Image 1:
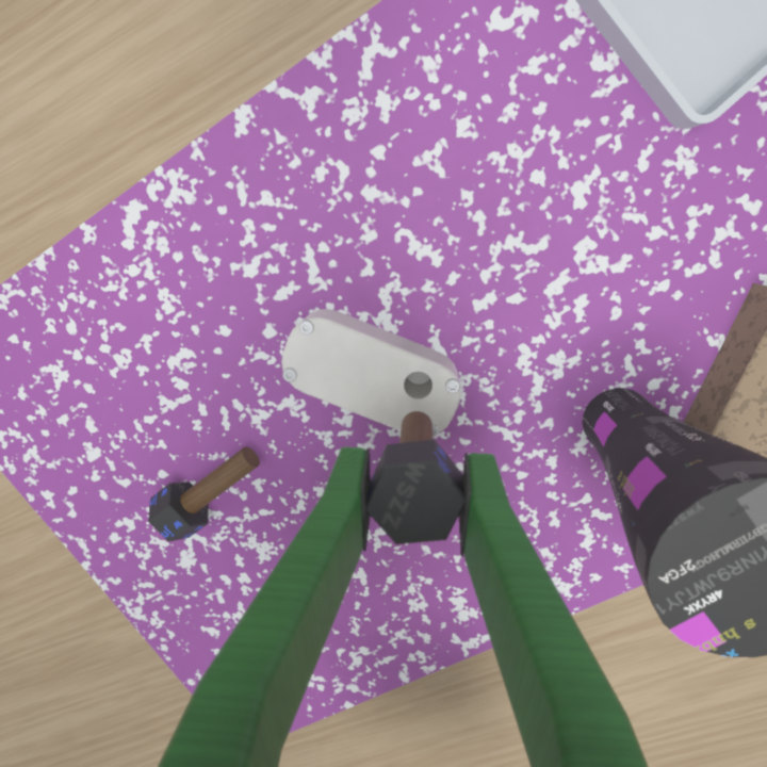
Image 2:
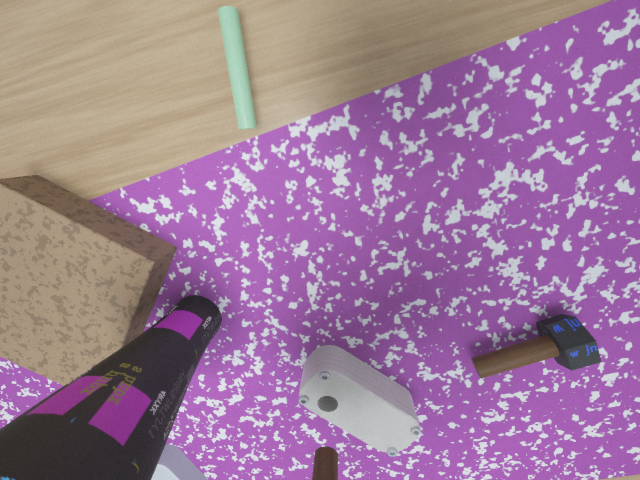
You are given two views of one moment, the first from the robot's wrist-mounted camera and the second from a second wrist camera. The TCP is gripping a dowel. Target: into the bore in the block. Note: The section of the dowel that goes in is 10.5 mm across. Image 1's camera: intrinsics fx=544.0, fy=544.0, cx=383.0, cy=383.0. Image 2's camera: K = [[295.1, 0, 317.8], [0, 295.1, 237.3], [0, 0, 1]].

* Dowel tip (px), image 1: (416, 425)
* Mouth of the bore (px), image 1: (418, 385)
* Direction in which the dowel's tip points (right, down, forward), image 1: [0.07, -0.30, 0.95]
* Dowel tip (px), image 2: (326, 455)
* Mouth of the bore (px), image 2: (327, 404)
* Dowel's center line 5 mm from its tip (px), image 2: (325, 466)
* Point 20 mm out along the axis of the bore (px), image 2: (325, 439)
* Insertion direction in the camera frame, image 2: [0.08, -0.31, 0.95]
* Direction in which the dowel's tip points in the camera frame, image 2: [0.09, -0.31, 0.95]
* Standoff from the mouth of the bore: 30.4 mm
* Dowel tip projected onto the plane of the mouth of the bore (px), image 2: (329, 397)
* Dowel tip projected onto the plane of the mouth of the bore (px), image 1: (418, 396)

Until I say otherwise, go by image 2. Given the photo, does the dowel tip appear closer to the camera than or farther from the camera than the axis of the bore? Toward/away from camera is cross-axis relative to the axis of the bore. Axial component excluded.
Closer

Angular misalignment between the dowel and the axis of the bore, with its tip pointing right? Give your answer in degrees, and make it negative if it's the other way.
1

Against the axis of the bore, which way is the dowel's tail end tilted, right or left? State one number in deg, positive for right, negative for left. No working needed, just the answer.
-1
